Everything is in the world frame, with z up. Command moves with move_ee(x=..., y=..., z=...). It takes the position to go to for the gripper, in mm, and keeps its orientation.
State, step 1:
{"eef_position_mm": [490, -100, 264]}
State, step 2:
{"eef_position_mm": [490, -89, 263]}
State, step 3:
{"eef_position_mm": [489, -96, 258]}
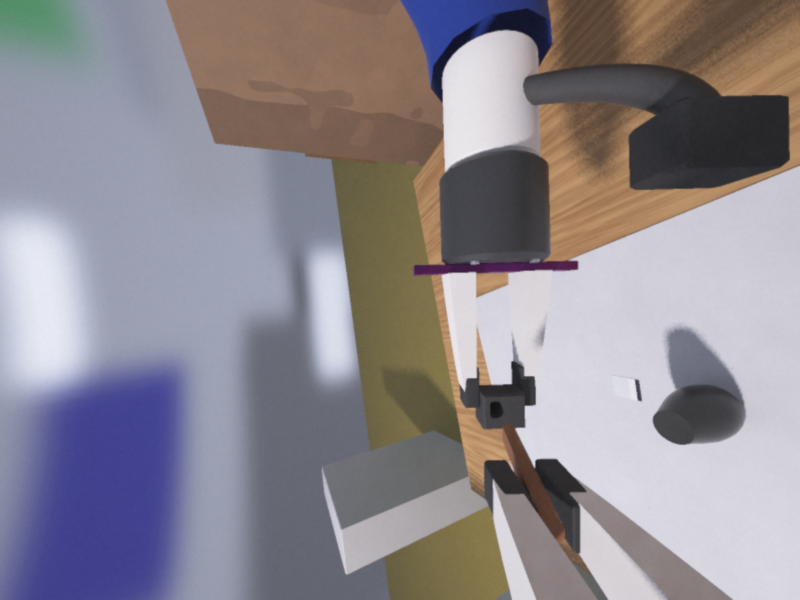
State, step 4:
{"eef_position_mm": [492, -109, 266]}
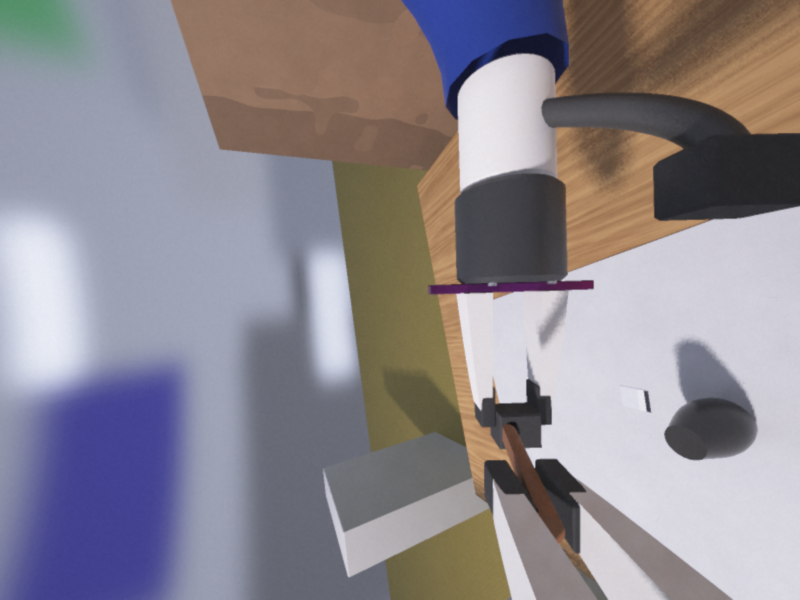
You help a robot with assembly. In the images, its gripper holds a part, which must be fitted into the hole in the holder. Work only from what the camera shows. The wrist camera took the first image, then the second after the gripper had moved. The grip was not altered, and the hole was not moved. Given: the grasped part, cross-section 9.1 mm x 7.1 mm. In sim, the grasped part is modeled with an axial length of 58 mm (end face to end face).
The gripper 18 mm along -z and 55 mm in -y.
move_ee(x=492, y=-164, z=248)
